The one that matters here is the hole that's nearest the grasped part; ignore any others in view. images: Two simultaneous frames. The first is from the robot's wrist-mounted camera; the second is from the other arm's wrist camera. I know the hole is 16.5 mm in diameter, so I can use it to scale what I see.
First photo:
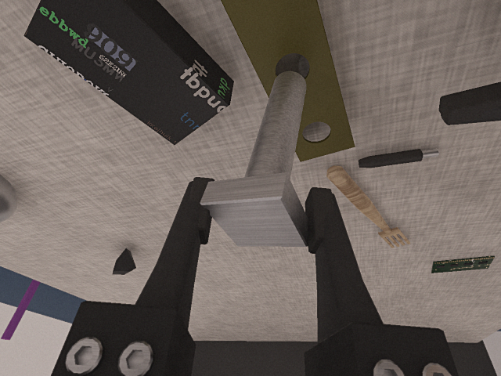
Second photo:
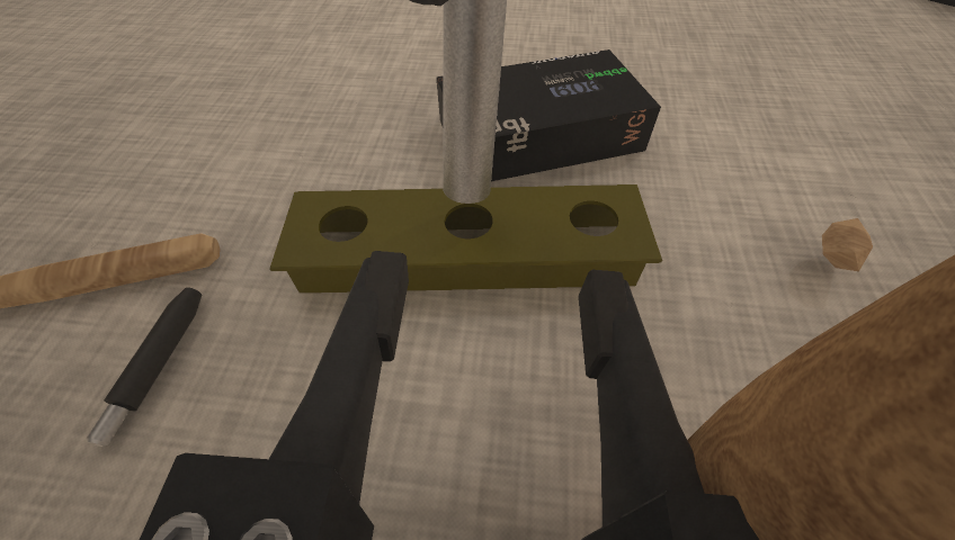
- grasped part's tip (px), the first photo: (289, 86)
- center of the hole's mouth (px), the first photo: (292, 70)
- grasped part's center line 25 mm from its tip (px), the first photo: (281, 121)
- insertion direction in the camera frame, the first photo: [0.06, -0.79, 0.61]
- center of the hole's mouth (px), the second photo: (468, 220)
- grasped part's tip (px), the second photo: (466, 189)
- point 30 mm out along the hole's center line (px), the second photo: (465, 148)
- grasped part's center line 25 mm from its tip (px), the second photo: (470, 115)
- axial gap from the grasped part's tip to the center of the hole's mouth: 13 mm
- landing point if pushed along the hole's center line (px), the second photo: (467, 216)
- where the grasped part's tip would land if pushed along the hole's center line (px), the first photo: (289, 72)
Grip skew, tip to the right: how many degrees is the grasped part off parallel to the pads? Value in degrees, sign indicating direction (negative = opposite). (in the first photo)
+9
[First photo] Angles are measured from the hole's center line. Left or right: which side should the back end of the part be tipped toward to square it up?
Right
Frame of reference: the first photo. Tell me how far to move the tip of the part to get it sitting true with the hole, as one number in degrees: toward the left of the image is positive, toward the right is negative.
9°
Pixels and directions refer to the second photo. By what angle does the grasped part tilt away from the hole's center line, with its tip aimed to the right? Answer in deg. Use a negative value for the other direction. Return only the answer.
-4
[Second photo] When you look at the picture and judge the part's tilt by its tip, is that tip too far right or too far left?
The tip is too far left.
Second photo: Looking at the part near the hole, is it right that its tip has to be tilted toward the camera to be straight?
No
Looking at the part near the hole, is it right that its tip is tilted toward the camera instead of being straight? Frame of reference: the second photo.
Yes
